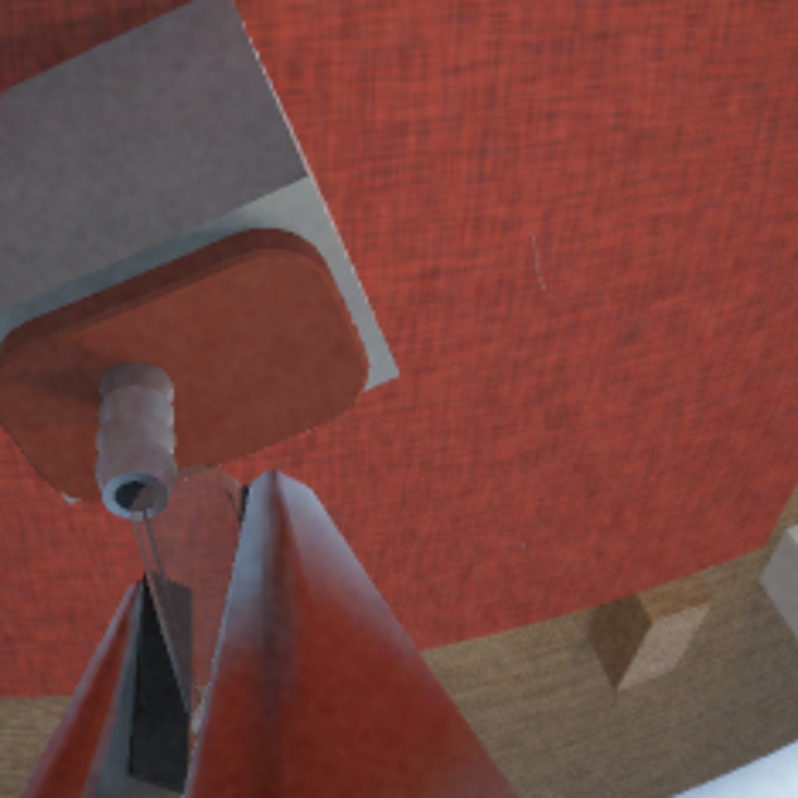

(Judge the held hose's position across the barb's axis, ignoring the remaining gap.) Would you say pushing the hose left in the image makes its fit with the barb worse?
No
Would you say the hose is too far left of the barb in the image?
No
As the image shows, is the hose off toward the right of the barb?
Yes
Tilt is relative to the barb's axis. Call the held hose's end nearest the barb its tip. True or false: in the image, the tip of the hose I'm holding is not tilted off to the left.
False
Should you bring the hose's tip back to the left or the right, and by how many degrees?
The right, 10.5°
